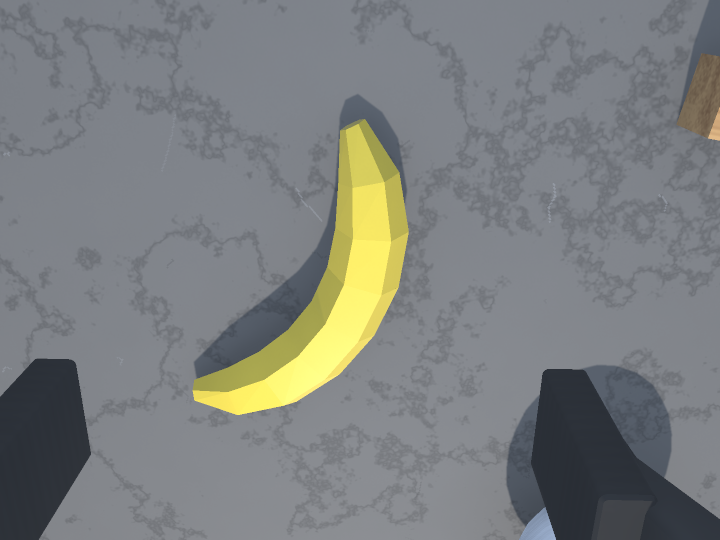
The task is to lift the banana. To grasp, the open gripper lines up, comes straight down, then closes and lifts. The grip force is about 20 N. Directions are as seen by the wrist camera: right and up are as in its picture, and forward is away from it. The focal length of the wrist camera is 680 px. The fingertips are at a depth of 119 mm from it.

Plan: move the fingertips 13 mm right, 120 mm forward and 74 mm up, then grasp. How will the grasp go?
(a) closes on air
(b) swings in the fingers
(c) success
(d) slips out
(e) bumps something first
d

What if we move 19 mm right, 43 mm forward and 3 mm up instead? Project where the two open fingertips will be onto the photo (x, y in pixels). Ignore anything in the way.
[237, 360] and [568, 367]

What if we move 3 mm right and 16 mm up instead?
[99, 319] and [550, 328]

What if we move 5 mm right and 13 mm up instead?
[114, 335] and [566, 344]

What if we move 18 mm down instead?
[83, 508] and [534, 518]

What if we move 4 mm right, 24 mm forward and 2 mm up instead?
[148, 374] and [523, 382]
